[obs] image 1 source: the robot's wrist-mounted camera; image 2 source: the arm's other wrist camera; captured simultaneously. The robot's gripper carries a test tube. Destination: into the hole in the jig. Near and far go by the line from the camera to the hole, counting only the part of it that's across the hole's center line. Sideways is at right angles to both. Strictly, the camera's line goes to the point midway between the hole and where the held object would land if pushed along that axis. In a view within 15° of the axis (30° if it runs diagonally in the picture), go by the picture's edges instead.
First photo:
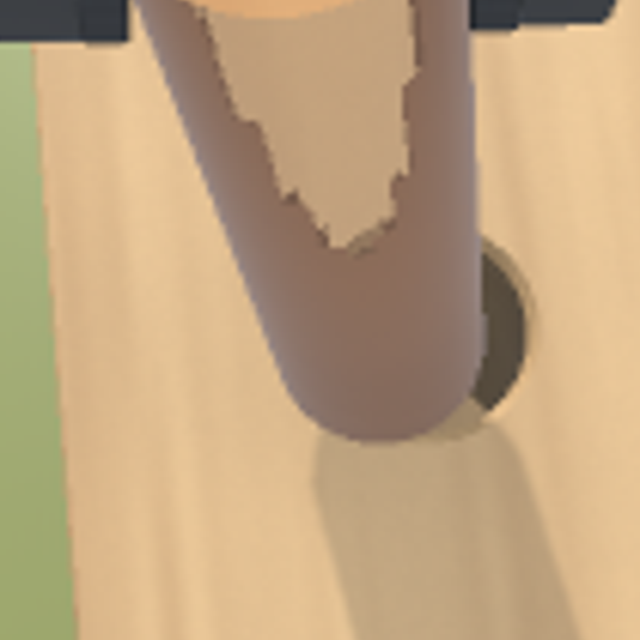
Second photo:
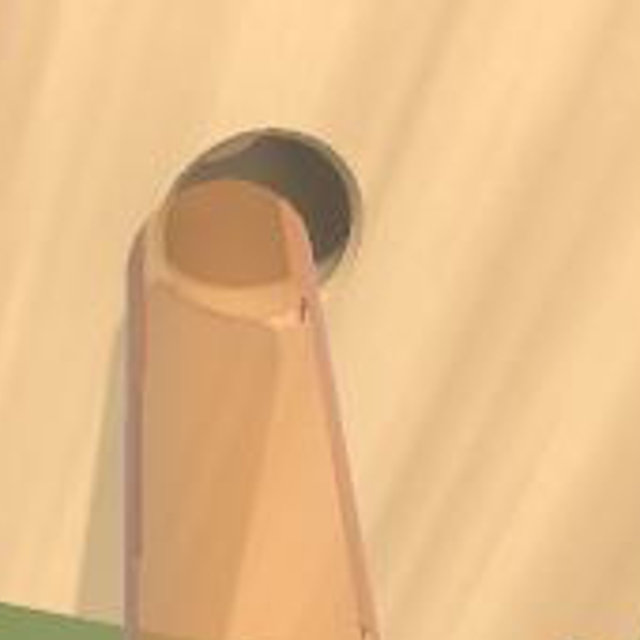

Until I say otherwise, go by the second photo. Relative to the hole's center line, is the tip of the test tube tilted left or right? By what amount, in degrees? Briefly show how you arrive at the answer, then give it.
Tip at [217, 266]
50 mm back along its center line: [243, 582]
If it were straight, that would be at [293, 554]
The difference has a component of 56.5 px left
At about 15.33 px/mm, that's 56.5 / 15.33 = 3.7 mm
Its rear end leans asin(3.7 / 50) = 4° that way, so its tip points right
Answer: Right, 4 degrees

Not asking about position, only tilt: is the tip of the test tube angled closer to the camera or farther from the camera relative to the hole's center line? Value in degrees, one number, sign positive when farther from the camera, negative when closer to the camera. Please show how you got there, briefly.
If it were straight, the test tube would be seen about 23° from end-on
It's seen about 24° from end-on
Its rear end leans 24 - 23 = 1° farther from the camera, so its tip points closer to the camera
Answer: -1

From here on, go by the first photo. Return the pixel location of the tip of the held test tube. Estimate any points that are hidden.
[379, 343]

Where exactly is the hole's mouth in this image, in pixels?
[421, 329]

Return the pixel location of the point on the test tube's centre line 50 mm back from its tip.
[342, 165]

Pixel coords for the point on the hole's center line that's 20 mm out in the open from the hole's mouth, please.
[424, 251]

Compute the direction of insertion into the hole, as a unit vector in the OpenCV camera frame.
[0.05, 0.40, 0.92]

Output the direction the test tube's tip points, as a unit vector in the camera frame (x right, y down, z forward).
[0.09, 0.34, 0.94]

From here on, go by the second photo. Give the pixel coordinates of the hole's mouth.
[257, 236]

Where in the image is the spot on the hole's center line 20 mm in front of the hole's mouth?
[287, 327]

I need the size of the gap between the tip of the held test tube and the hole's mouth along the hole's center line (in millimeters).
4.1 mm

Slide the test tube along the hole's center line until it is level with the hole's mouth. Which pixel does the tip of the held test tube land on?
[212, 249]

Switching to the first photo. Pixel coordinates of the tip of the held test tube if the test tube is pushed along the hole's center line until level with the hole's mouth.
[379, 357]

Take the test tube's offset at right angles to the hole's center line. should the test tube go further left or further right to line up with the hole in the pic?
further right
